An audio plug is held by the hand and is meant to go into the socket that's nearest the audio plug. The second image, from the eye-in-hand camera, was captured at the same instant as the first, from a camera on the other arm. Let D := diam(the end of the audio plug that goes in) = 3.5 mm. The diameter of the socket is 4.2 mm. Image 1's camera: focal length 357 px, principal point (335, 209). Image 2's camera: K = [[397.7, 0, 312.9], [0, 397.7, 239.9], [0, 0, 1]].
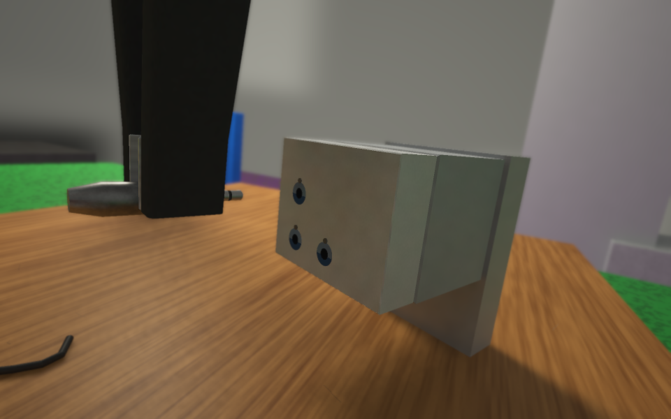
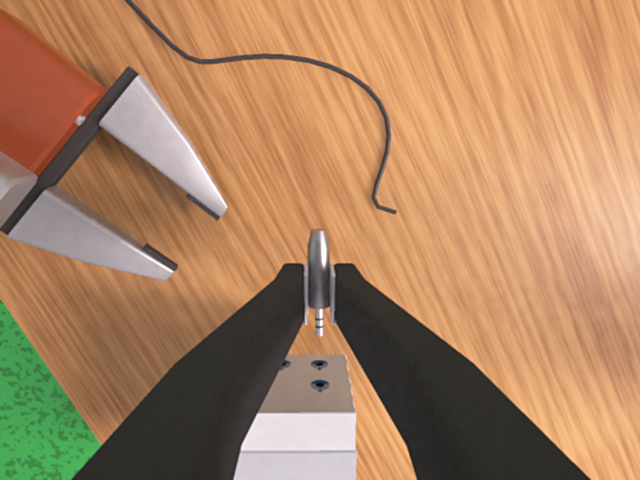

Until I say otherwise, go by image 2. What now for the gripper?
It's lined up and straight, so guide it straight in.
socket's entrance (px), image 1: (299, 193)
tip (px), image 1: (241, 195)
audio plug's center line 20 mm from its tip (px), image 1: (179, 197)
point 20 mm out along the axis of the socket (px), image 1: (251, 194)
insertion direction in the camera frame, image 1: [0.76, -0.06, 0.65]
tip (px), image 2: (319, 335)
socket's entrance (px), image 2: (320, 384)
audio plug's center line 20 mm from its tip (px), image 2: (319, 291)
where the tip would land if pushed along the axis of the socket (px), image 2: (319, 384)
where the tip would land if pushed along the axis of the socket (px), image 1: (299, 193)
